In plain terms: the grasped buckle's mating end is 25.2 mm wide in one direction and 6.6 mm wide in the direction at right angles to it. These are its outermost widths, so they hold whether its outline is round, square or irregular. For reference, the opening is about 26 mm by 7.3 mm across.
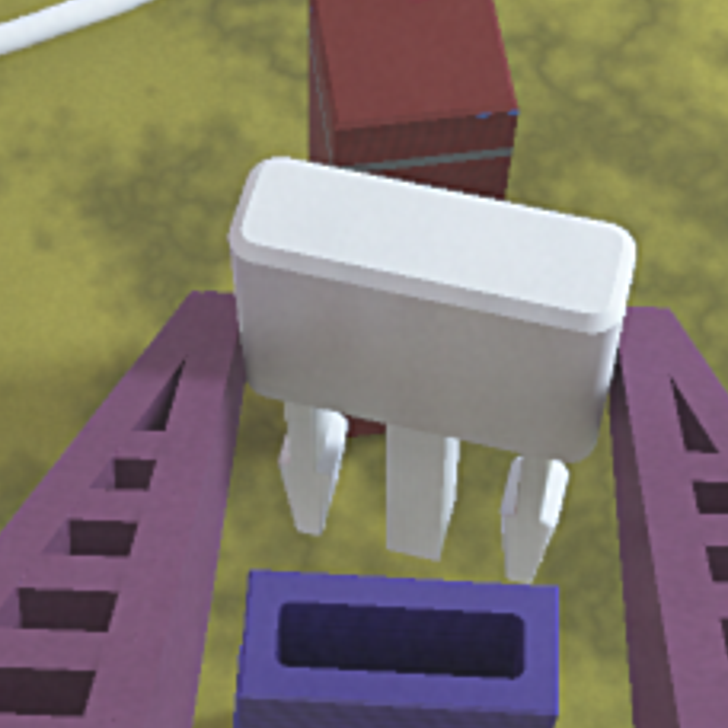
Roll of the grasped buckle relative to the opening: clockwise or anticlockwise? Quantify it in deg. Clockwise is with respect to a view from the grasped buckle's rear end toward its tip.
Clockwise, 11.6 degrees

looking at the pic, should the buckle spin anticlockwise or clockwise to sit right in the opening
anticlockwise

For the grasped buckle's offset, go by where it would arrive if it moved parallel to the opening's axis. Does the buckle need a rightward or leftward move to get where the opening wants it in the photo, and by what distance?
Leftward, 1 mm

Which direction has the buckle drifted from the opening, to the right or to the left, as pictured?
It has drifted to the right.

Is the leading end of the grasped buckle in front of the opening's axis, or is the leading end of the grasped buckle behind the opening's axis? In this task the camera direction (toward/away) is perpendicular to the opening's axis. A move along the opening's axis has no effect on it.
Behind

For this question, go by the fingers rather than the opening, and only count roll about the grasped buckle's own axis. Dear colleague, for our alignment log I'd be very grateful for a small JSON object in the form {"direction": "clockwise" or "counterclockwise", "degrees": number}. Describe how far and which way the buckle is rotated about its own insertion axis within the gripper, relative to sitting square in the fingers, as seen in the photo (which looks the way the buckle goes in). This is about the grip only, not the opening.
{"direction": "clockwise", "degrees": 11.6}

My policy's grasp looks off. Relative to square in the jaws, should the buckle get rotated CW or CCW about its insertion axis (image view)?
CCW
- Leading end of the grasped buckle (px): (420, 526)
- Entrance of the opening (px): (400, 639)
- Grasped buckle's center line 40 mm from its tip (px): (429, 299)
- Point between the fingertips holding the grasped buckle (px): (427, 332)
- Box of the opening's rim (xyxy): [274, 600, 525, 680]
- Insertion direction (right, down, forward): [-0.01, 0.47, 0.88]
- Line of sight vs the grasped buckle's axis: 25.6 degrees
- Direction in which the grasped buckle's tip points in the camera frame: [0.02, 0.49, 0.87]
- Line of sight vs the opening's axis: 21.4 degrees
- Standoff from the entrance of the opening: 24 mm
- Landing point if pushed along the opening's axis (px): (409, 621)
